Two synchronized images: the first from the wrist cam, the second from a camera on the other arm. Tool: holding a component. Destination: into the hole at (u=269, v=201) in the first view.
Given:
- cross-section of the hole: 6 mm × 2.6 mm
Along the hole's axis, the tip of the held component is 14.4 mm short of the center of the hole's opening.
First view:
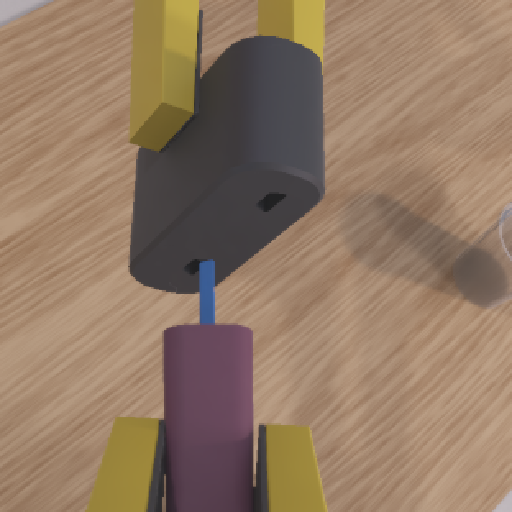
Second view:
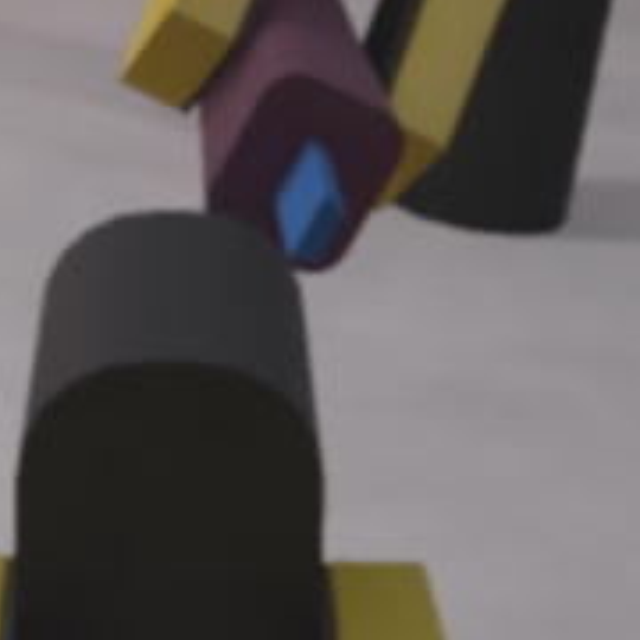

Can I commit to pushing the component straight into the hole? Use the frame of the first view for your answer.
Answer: No. Swing the component's rear end 2.5° left, pivoting on its tip. Twist it 26.6° clockwise, as seen from its rear end. Shift the component 8.6 mm right and 6.5 mm away from the camera. Then push it straight in.
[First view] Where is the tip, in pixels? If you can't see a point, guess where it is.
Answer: (206, 268)
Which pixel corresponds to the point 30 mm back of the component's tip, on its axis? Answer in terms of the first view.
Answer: (209, 491)
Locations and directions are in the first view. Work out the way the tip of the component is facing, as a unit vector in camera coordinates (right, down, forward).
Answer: [-0.02, -0.88, 0.48]
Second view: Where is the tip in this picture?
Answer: (319, 232)
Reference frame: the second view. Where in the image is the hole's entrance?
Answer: (156, 339)
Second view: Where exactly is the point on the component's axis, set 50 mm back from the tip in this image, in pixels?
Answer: (265, 19)
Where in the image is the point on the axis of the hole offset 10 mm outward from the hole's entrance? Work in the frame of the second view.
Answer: (158, 278)
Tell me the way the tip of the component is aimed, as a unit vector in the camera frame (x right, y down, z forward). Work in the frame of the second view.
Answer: [0.02, 0.33, -0.94]
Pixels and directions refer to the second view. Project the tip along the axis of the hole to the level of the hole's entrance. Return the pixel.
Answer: (331, 316)
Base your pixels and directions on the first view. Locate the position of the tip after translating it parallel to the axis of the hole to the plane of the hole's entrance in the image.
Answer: (210, 176)
